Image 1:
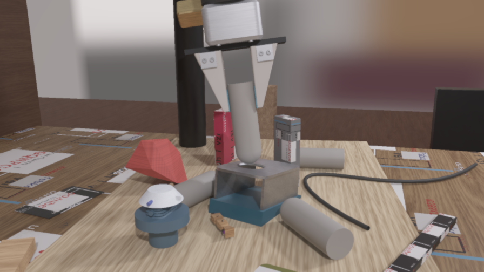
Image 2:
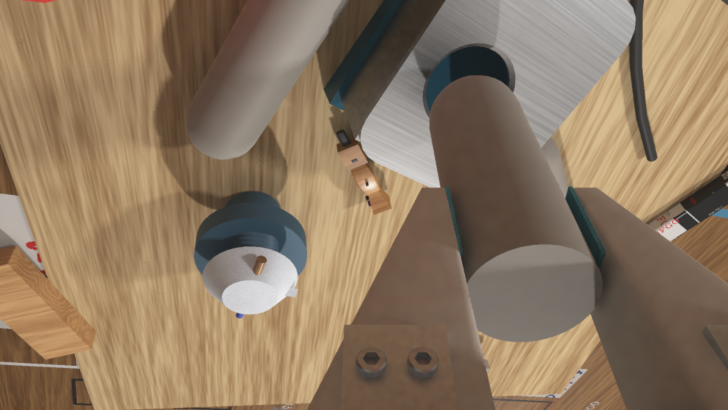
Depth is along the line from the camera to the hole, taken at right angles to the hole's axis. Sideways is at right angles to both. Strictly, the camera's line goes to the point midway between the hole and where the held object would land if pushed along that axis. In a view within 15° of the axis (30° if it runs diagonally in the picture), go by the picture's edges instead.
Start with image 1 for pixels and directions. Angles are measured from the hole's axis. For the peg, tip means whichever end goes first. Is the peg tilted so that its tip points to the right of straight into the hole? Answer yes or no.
yes
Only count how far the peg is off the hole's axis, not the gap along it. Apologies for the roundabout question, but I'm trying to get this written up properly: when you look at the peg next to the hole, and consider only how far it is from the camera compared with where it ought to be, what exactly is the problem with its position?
It's too close to the camera
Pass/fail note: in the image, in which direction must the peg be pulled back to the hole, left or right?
Right
